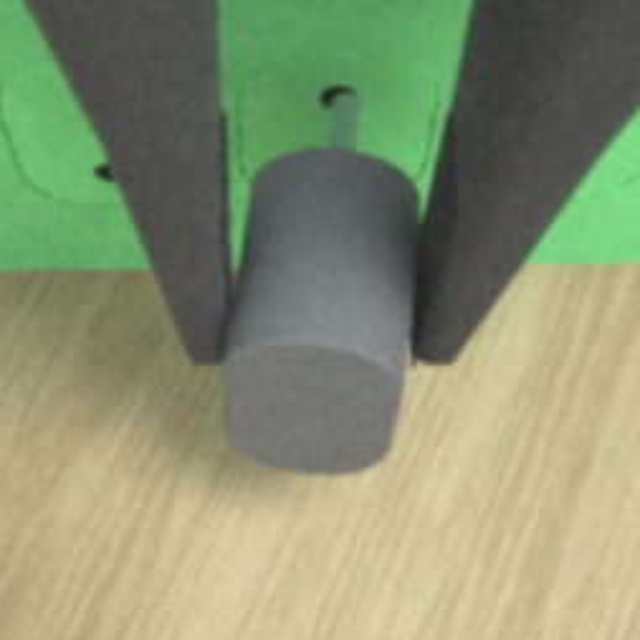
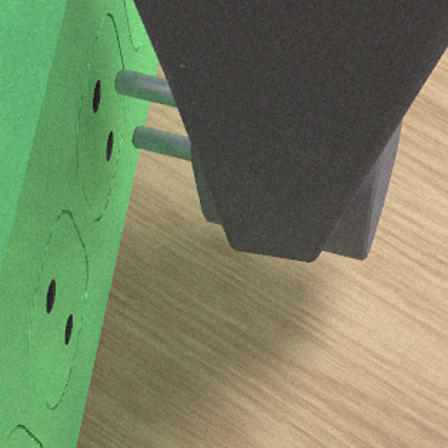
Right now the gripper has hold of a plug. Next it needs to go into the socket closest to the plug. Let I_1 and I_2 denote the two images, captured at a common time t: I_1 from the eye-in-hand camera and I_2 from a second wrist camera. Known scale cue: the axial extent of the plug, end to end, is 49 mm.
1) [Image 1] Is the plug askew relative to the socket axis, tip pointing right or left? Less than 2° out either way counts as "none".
Right

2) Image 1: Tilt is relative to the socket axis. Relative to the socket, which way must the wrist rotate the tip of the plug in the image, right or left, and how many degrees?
Left, 7 degrees

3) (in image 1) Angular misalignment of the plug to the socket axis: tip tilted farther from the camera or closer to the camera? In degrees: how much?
Farther, 4°

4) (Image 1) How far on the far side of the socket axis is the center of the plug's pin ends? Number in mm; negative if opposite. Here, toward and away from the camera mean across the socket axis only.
-4.7
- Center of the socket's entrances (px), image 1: (335, 135)
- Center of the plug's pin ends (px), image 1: (342, 143)
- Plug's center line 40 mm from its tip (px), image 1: (316, 364)
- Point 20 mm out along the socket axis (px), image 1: (337, 244)
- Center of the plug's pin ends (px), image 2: (127, 109)
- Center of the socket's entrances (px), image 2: (103, 122)
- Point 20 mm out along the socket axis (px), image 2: (208, 139)
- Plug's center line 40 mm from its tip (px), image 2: (339, 160)
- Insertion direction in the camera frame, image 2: [-0.99, -0.16, 0.05]
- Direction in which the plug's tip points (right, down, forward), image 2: [-0.95, -0.26, 0.14]
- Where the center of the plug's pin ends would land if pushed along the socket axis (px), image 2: (101, 105)
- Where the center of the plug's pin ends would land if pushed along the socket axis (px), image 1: (342, 117)
